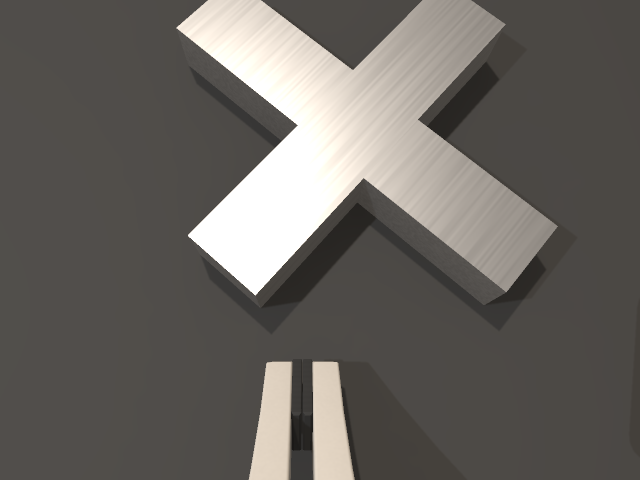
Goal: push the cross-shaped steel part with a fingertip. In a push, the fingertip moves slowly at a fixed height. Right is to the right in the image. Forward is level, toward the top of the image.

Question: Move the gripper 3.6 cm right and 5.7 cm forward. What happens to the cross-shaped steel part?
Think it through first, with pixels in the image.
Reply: The push goes from (302, 376) to (441, 153).
In the image, it goes mostly up.
The center of mass is at (355, 137).
The push's line passes right of the center of mass.
Pushing up, right of the center of mass, turns it counterclockwise.
Answer: It slides, and turns counterclockwise by about 30° (seen from above).

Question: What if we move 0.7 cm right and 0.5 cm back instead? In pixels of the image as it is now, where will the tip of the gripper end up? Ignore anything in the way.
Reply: (333, 398)

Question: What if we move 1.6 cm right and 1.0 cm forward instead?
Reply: (369, 331)

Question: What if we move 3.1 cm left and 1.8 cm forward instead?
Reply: (172, 298)

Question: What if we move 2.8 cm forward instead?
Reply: (303, 261)

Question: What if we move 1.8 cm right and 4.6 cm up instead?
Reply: (418, 355)
